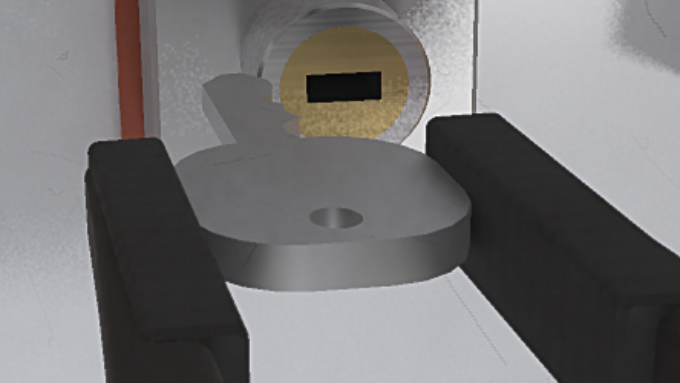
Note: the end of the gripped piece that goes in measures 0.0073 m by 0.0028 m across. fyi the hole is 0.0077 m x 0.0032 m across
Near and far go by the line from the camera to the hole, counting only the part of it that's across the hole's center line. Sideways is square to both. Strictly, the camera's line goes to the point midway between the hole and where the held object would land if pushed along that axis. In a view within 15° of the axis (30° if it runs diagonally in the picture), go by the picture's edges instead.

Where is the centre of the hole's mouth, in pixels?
[343, 87]

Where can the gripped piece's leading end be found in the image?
[231, 86]

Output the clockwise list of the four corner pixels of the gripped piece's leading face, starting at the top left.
[220, 74], [241, 72], [242, 97], [221, 99]

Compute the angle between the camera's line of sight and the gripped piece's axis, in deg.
20.9°

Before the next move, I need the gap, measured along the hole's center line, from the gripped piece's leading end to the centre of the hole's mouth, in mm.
0 mm

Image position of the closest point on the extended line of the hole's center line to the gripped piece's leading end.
[344, 87]

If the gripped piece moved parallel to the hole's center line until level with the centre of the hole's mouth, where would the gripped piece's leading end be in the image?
[231, 85]

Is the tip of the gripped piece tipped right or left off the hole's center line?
left

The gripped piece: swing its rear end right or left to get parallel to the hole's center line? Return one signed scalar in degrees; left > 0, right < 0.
3.9
